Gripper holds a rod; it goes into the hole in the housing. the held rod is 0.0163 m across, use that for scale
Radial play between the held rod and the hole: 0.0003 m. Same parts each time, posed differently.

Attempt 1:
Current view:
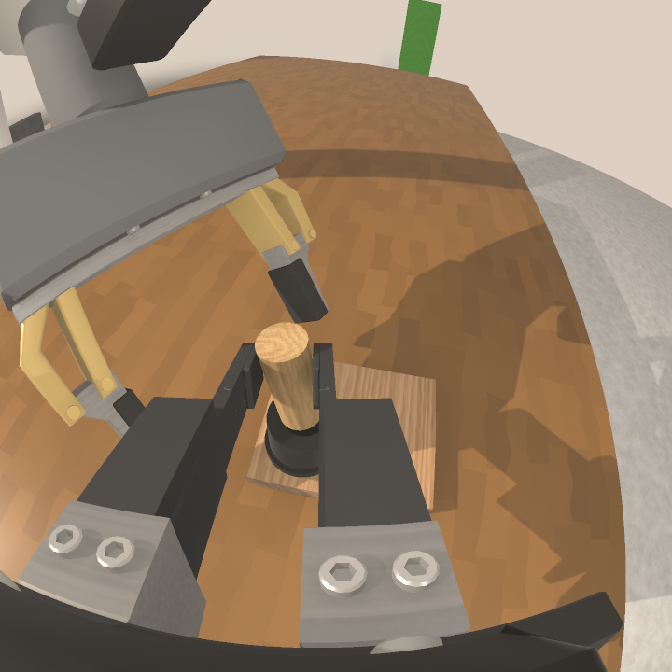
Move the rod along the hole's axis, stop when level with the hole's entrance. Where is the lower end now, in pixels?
(300, 420)
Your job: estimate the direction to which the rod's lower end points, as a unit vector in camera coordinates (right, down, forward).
[0.09, 0.70, 0.71]

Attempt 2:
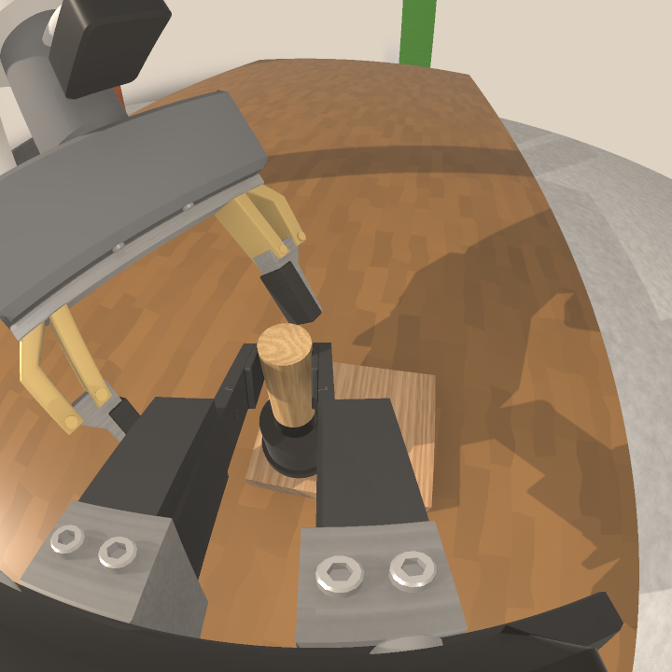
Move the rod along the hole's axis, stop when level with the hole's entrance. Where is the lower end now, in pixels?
(295, 418)
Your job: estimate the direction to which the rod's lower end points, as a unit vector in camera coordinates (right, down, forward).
[0.00, 0.66, 0.75]

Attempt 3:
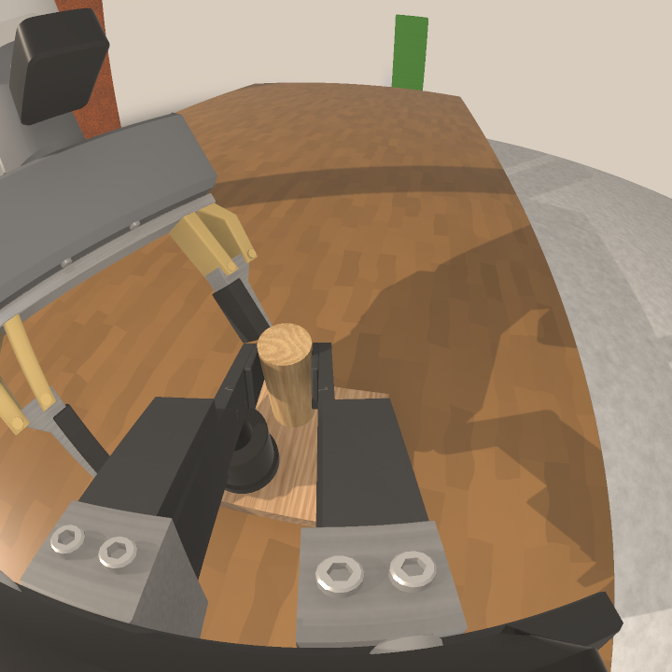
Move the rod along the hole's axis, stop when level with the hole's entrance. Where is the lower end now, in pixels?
(295, 421)
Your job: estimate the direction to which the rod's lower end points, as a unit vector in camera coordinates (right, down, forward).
[0.00, 0.66, 0.75]

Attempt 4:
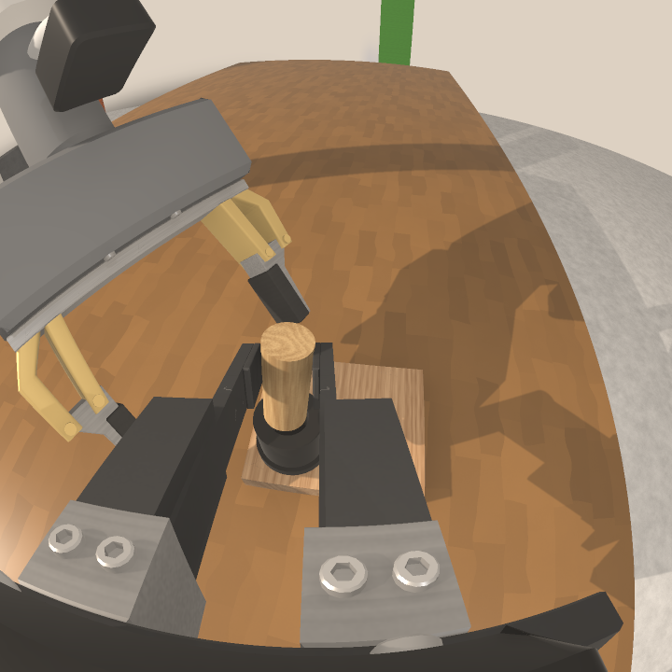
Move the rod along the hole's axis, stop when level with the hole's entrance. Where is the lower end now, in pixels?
(288, 426)
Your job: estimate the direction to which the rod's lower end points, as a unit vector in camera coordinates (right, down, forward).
[-0.11, 0.71, 0.69]

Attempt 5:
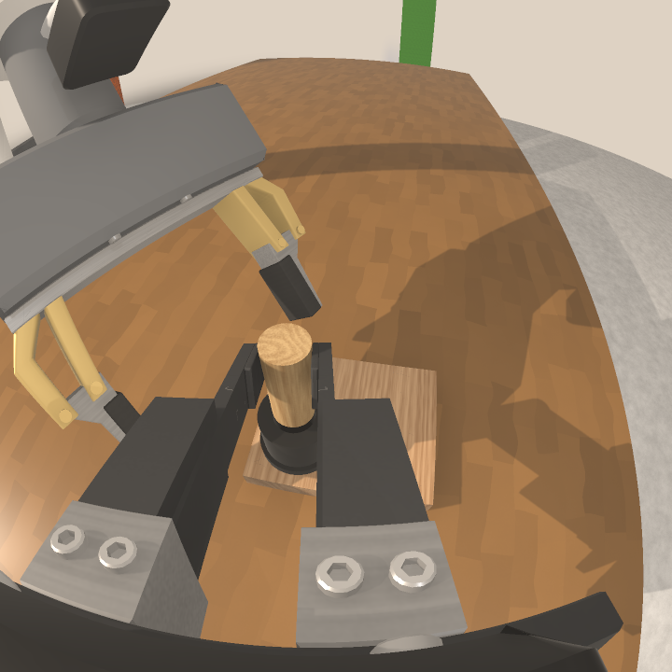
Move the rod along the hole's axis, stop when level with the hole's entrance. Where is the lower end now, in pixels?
(294, 414)
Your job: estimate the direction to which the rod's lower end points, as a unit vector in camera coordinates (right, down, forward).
[-0.01, 0.66, 0.75]

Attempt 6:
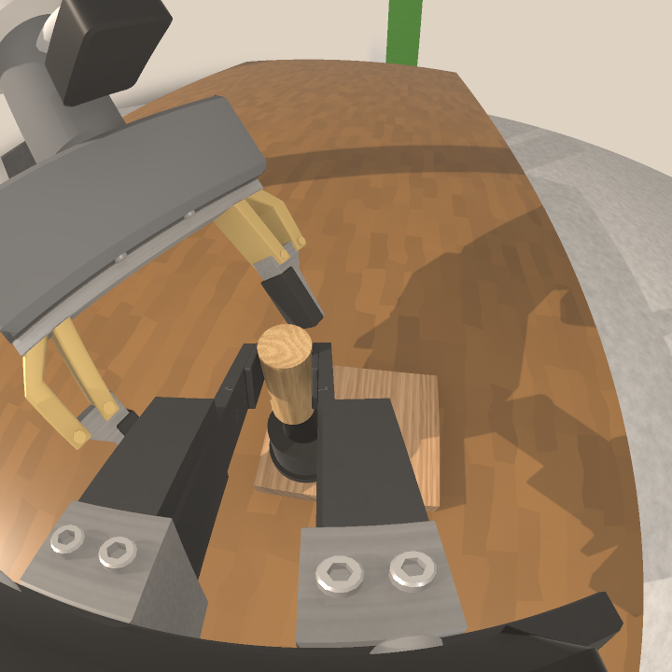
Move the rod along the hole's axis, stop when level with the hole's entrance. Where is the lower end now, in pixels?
(295, 417)
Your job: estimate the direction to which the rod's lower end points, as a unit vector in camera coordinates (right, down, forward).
[-0.01, 0.62, 0.78]
